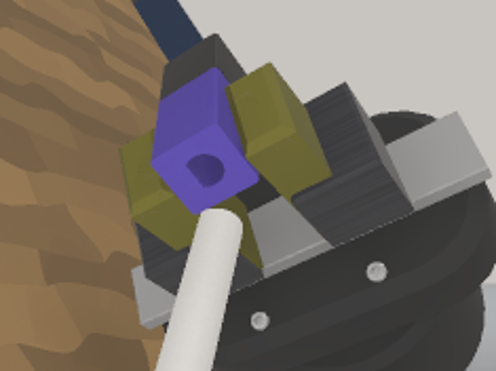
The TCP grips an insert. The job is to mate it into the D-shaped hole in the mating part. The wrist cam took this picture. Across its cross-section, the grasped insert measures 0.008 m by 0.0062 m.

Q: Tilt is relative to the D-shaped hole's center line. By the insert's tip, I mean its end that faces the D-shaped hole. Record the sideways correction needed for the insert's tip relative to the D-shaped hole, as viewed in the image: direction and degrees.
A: Left, 10°
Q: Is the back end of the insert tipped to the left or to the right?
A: left
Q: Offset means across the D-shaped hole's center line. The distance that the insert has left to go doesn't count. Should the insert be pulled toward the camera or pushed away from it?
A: pushed
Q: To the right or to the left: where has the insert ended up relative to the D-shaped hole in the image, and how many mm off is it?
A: To the right, 2.9 mm
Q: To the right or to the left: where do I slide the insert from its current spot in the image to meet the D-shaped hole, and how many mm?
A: To the left, 2.9 mm
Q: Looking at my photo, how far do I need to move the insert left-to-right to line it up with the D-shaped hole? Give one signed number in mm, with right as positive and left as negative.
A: -2.9 mm
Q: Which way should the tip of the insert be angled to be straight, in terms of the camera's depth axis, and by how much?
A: Away from the camera, 7°
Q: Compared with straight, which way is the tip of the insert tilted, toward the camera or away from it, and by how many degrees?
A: Toward the camera, 7°
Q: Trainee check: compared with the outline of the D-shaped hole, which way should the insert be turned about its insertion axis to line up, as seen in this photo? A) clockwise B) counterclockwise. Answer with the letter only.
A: B
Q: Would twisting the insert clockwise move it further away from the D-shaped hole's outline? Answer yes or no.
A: Yes
